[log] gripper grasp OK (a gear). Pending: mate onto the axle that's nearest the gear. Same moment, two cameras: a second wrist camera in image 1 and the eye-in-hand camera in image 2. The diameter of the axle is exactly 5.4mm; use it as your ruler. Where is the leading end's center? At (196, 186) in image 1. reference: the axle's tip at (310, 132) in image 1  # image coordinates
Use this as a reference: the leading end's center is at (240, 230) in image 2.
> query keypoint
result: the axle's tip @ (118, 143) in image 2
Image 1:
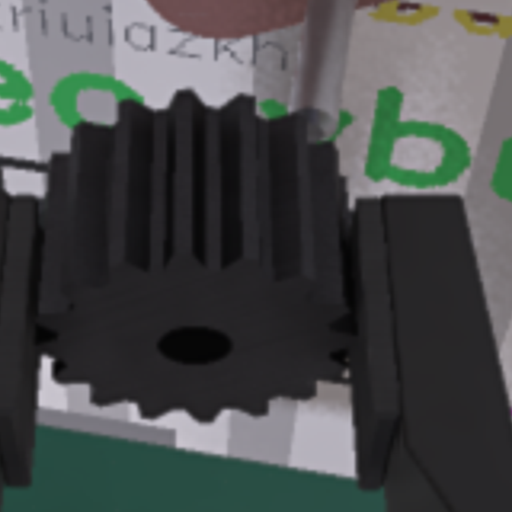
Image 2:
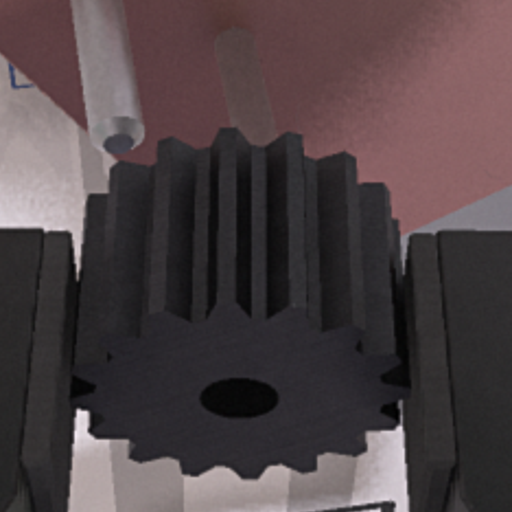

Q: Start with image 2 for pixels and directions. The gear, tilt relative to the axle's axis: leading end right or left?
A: right
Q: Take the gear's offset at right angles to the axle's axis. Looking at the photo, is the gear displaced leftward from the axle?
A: No
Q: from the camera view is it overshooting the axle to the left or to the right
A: to the right
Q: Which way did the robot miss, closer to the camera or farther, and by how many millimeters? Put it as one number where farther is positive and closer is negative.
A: +3 mm
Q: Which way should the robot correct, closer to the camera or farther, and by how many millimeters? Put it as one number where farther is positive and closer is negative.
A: -3 mm
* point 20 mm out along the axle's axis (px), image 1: (283, 293)
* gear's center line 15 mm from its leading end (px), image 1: (195, 316)
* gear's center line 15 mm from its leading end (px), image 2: (239, 367)
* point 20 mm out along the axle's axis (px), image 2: (145, 314)
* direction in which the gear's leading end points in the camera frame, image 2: [0.00, -0.78, 0.63]
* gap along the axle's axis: 11 mm
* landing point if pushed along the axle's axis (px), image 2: (222, 145)
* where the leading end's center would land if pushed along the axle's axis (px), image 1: (214, 106)
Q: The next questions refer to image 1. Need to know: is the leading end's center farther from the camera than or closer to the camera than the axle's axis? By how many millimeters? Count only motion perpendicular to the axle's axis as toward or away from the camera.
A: closer, 1 mm
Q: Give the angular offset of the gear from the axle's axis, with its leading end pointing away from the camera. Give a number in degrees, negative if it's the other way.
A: 1
